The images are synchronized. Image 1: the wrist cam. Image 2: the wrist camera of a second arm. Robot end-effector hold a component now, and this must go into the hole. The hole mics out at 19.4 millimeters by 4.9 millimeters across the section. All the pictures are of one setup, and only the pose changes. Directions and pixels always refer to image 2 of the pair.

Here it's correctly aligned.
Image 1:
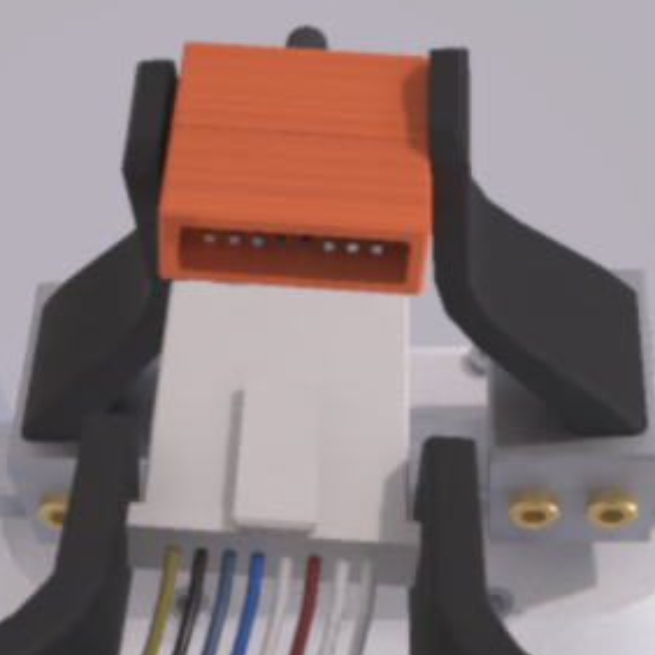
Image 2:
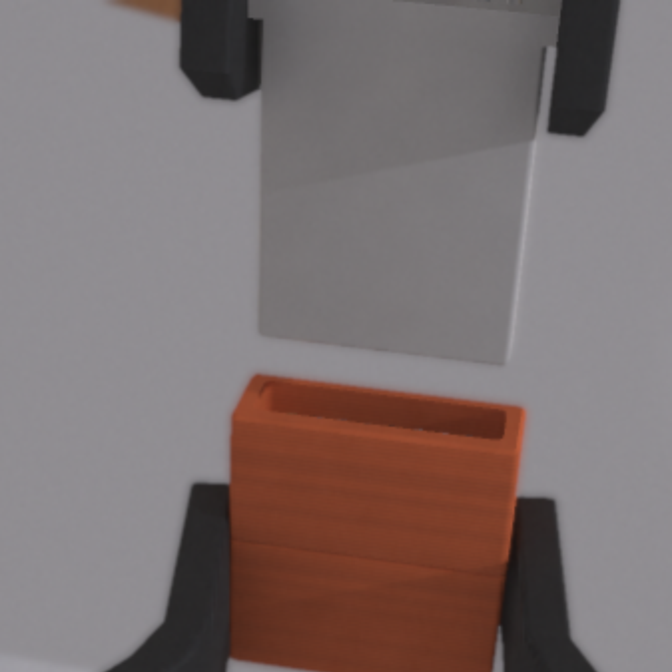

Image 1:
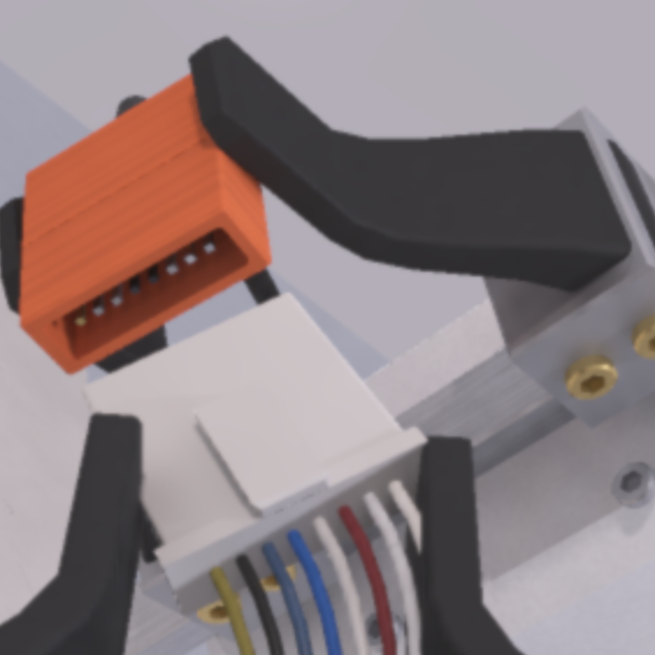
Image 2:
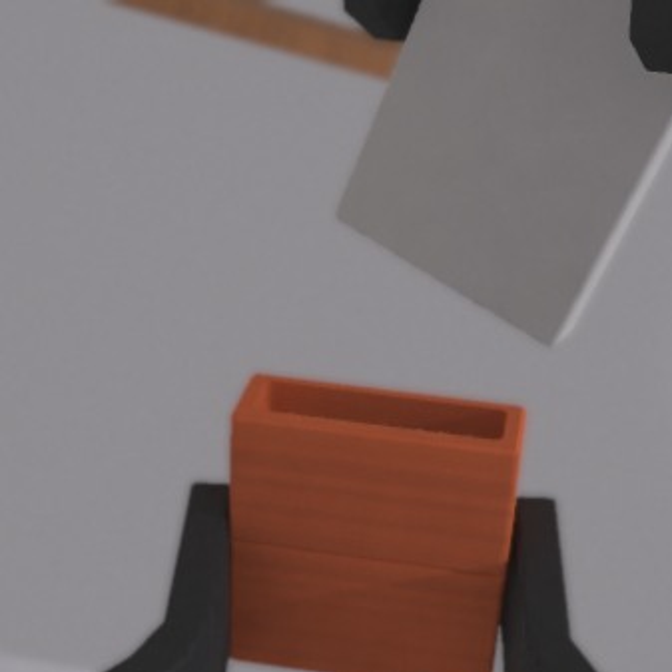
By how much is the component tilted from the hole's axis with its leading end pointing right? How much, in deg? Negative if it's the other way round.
-19

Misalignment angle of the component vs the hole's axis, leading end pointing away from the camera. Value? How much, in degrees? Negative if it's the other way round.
2

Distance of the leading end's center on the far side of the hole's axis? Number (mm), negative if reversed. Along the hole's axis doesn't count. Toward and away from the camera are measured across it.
-0.4

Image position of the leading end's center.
(451, 275)

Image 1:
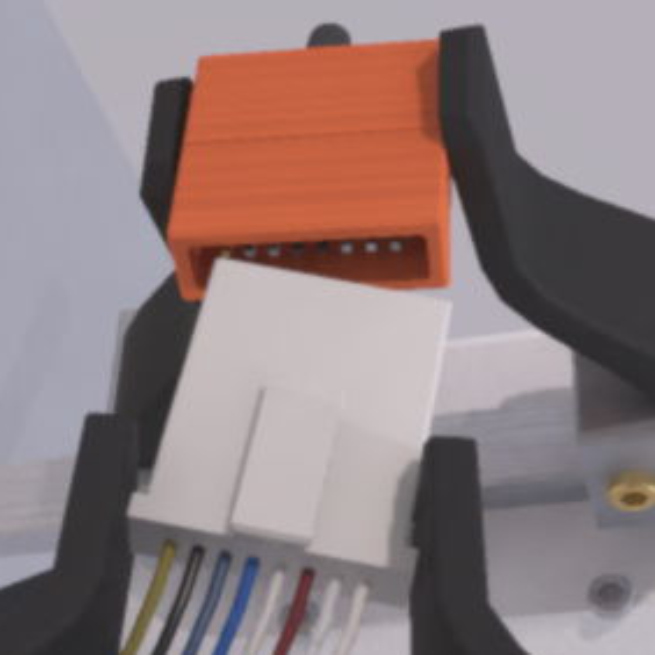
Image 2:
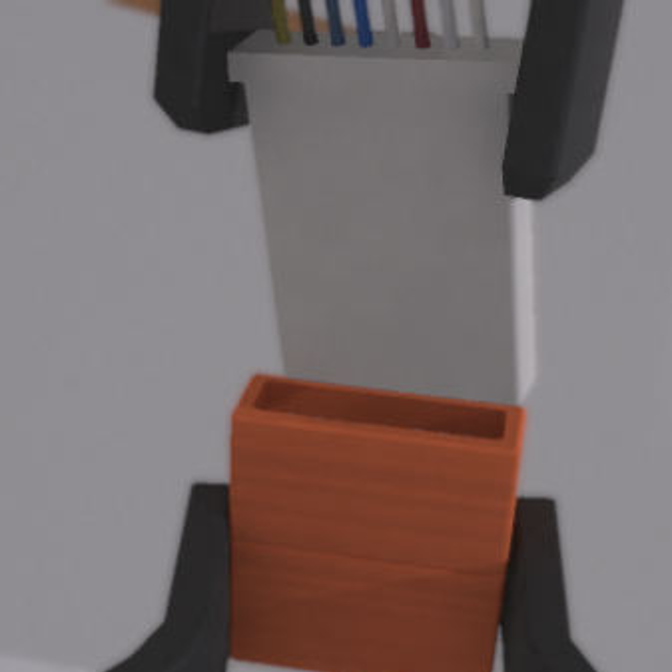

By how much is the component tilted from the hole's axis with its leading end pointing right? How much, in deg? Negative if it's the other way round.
8

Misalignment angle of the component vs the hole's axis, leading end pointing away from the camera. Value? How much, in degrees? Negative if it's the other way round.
3

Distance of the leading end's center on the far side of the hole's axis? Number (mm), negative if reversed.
-0.8

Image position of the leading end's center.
(407, 379)

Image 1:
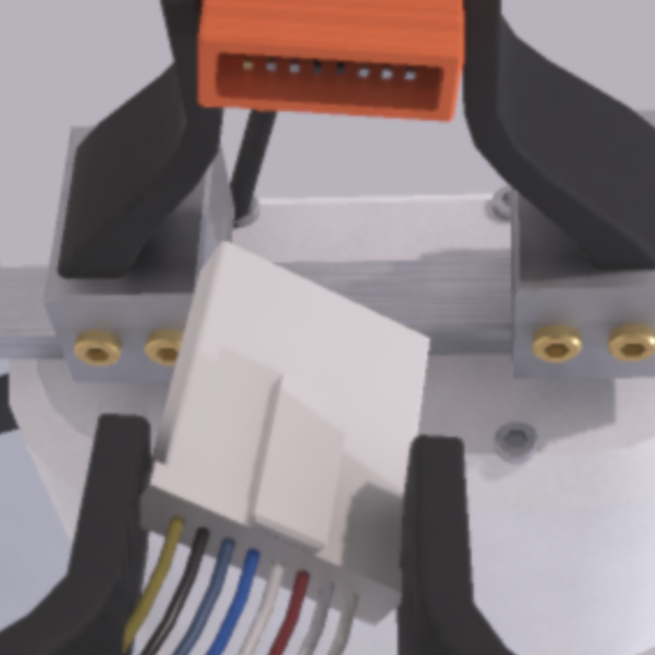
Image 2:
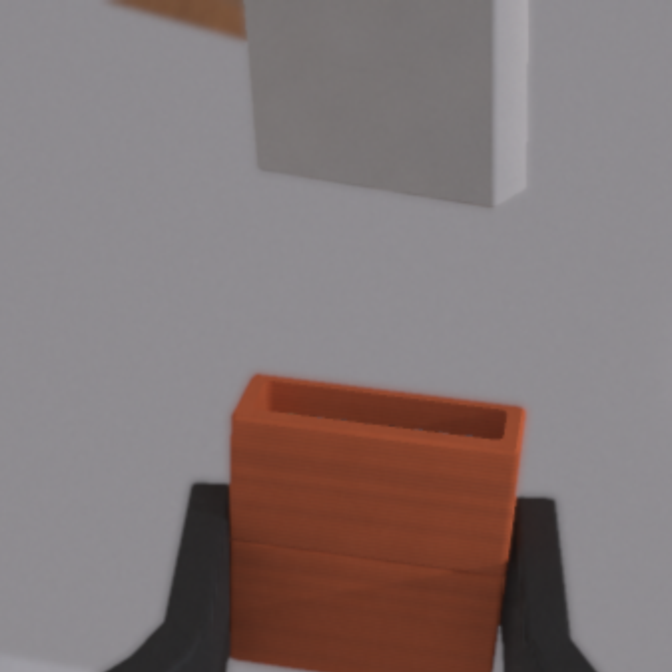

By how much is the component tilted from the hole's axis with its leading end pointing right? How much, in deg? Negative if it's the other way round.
5

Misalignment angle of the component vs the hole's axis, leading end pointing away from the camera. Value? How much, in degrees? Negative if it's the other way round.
-3

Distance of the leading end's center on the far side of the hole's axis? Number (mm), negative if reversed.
-5.7

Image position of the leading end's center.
(387, 181)

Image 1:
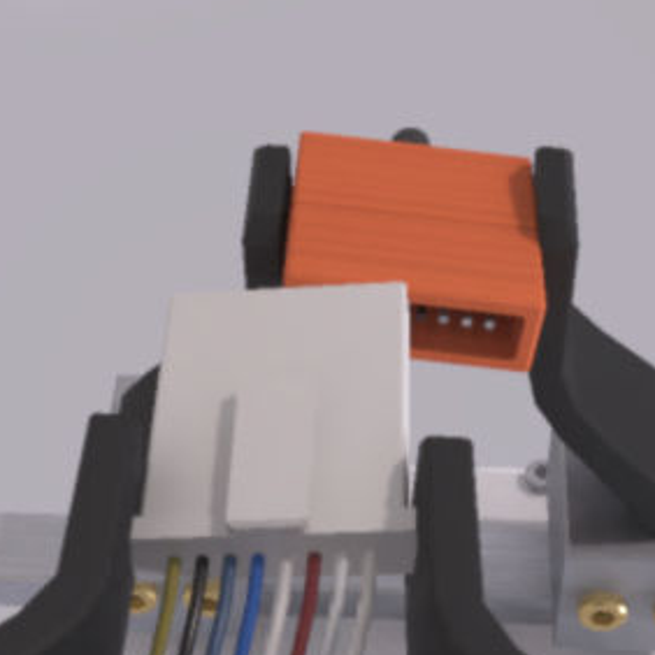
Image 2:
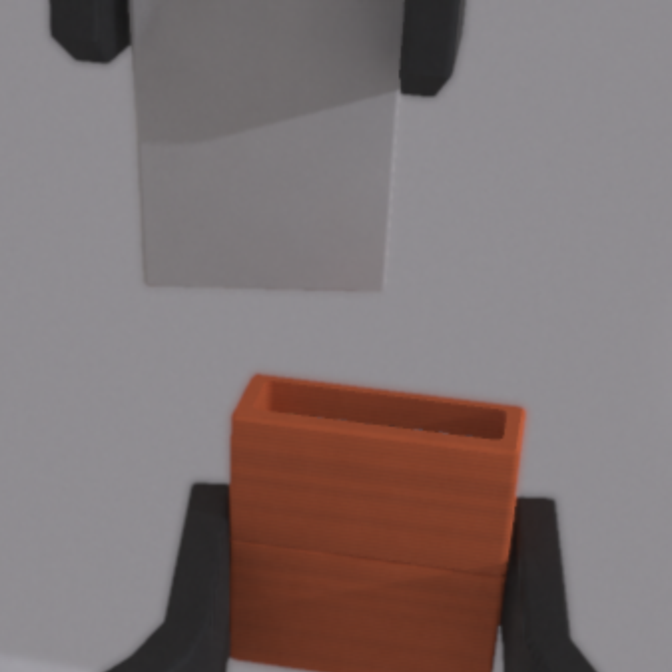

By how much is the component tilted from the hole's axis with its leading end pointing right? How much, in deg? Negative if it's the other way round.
0

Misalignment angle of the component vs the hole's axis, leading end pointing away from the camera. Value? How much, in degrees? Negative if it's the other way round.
7

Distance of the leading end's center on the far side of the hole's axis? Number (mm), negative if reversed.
7.8

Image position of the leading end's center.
(265, 276)

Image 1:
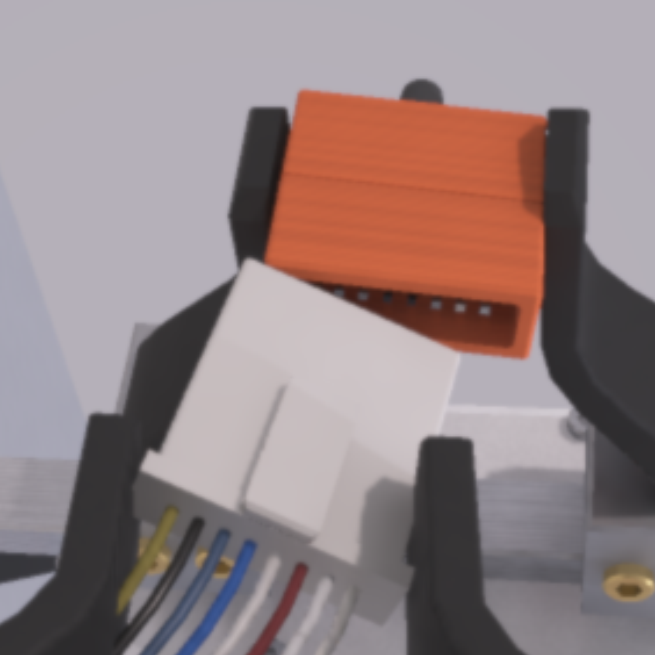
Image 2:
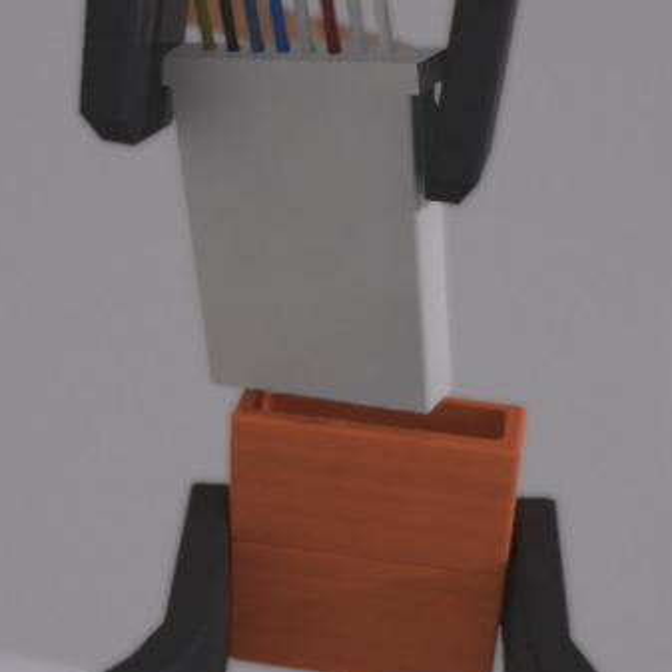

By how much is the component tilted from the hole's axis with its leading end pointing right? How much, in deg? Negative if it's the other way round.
7

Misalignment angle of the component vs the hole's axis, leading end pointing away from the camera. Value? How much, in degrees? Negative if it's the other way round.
-3

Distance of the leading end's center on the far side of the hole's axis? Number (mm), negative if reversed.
0.3

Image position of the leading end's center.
(328, 388)
